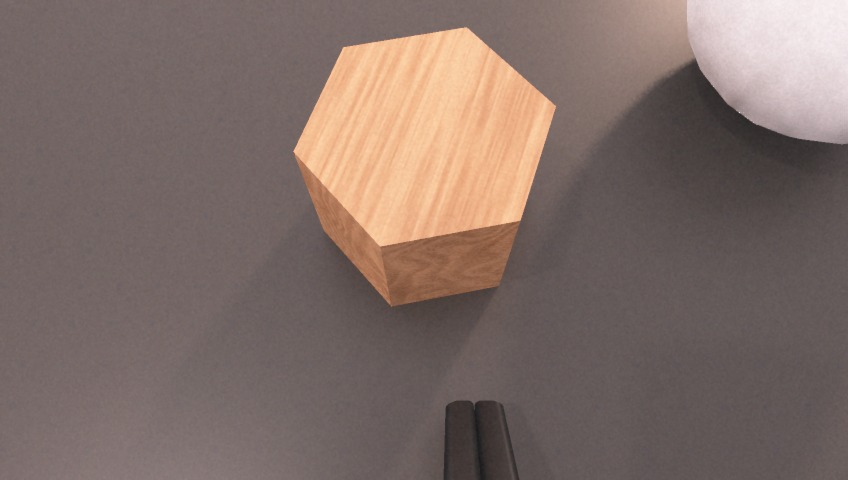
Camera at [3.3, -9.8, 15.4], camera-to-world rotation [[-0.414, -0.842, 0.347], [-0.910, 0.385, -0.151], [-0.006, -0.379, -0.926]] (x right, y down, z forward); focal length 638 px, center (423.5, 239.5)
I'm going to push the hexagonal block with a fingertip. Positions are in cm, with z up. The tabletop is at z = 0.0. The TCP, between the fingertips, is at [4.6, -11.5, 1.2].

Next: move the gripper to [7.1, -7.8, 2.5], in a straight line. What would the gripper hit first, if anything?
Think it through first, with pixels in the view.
Path of the gripper's tip: [473, 409] to [256, 361]
Height above the table: 1.2 cm to 2.5 cm
Nothing is in the way.
Answer: Nothing
